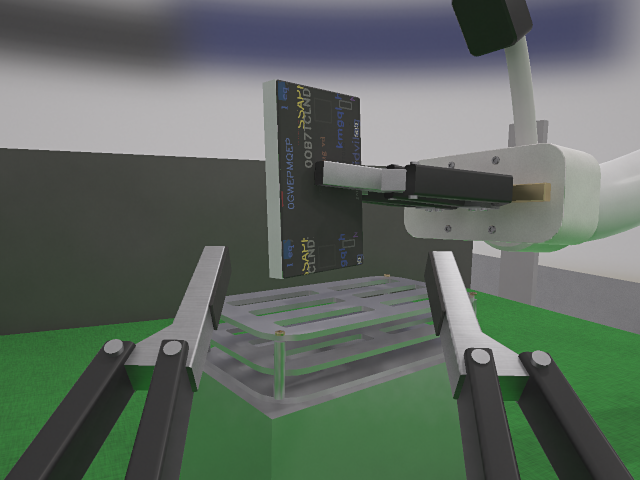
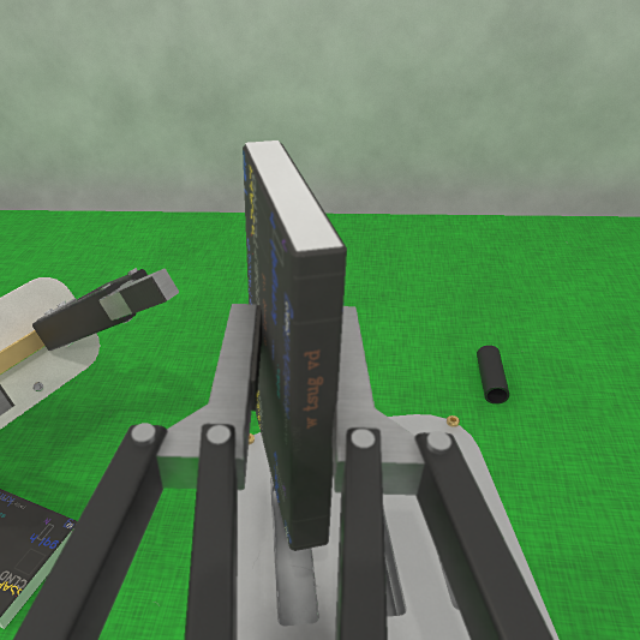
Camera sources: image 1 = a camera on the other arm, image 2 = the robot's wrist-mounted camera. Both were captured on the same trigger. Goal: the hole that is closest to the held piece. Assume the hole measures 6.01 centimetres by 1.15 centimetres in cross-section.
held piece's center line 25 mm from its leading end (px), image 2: (286,400)
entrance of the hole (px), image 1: (327,315)
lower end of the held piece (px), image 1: (319,270)
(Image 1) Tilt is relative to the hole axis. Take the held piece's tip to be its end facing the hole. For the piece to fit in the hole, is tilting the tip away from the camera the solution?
Yes
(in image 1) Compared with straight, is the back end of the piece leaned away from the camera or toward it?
Away from the camera
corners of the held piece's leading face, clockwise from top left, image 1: (269,277), (349,263), (363,264), (283,278)
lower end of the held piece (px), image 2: (286,462)
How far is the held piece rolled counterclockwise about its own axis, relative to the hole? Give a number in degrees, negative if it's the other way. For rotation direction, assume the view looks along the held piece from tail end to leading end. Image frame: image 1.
9
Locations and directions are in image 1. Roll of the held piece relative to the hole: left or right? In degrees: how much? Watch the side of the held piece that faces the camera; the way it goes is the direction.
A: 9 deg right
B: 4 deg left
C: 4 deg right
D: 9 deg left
A
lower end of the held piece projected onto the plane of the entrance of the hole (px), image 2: (290,513)
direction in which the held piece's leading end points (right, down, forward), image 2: [0.00, 0.84, 0.55]
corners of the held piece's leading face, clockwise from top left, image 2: (254,398), (280,394), (327,545), (292,552)
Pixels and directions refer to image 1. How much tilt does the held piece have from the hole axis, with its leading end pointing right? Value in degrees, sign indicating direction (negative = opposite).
3
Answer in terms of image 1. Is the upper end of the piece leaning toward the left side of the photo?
Yes
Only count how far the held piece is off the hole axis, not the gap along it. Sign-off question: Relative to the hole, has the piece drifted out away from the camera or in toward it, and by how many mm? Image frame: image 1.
In toward the camera, 3.4 mm
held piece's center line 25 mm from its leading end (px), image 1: (318,220)
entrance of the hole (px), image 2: (291,528)
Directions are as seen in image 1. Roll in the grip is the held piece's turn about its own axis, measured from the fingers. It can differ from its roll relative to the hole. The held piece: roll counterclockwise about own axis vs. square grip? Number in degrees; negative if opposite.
14
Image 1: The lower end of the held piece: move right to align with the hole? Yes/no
yes
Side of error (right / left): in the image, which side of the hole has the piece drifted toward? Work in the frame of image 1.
Left
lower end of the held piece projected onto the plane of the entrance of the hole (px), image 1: (318,317)
